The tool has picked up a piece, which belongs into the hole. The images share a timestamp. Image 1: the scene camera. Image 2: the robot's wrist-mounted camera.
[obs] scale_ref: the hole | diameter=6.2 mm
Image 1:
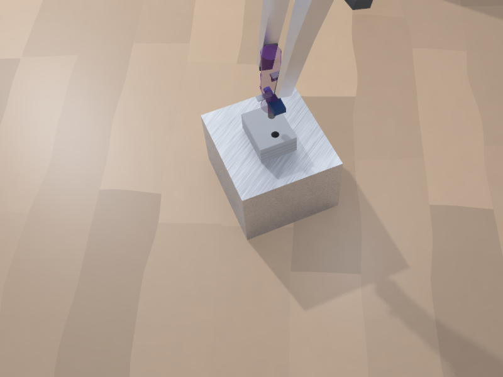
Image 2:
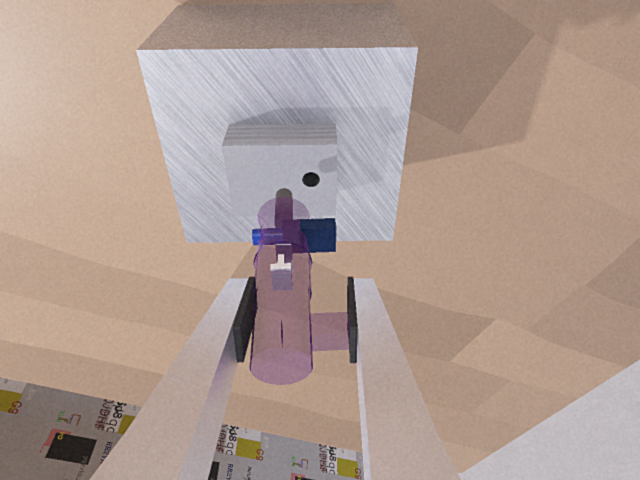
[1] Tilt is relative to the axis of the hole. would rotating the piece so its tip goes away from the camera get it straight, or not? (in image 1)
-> no
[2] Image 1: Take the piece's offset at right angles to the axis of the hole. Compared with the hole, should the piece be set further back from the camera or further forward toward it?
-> Further forward
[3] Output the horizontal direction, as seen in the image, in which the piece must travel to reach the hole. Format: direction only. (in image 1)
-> right
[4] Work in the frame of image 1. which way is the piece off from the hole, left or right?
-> left
